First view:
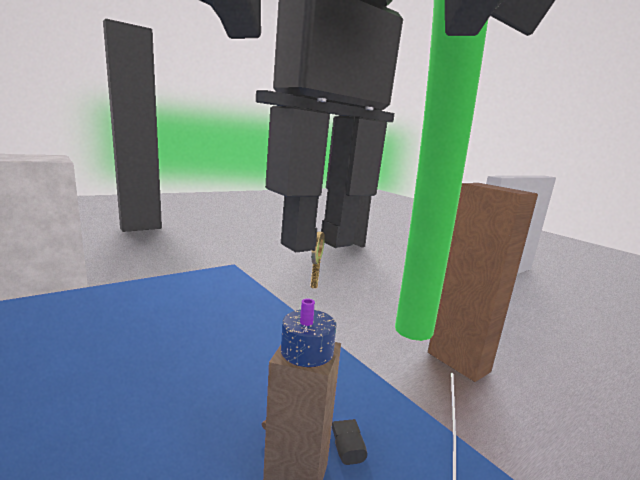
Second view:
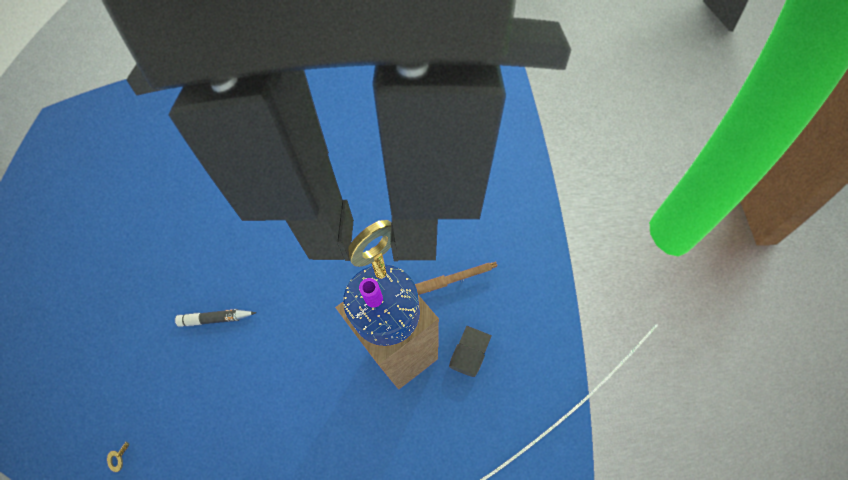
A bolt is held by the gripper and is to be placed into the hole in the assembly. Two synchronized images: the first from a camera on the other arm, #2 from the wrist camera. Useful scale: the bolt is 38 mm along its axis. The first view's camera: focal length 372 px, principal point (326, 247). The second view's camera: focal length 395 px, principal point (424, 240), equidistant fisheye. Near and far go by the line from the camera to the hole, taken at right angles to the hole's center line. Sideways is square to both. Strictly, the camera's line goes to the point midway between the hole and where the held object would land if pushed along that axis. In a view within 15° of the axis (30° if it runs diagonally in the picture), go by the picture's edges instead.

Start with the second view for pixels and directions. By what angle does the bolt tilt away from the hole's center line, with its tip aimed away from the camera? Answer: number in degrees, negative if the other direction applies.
1
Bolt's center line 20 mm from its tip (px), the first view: (317, 258)
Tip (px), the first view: (313, 287)
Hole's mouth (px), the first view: (308, 301)
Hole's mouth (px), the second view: (368, 287)
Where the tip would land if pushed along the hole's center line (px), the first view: (313, 297)
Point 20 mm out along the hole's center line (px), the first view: (310, 272)
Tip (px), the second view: (380, 273)
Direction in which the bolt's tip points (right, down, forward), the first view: [-0.11, 0.95, 0.30]
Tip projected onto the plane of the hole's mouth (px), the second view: (383, 280)
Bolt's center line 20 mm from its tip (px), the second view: (375, 252)
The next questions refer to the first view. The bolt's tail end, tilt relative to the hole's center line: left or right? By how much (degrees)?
Right, 1°
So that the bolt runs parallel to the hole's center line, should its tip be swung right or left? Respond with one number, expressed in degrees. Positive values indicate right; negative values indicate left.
1
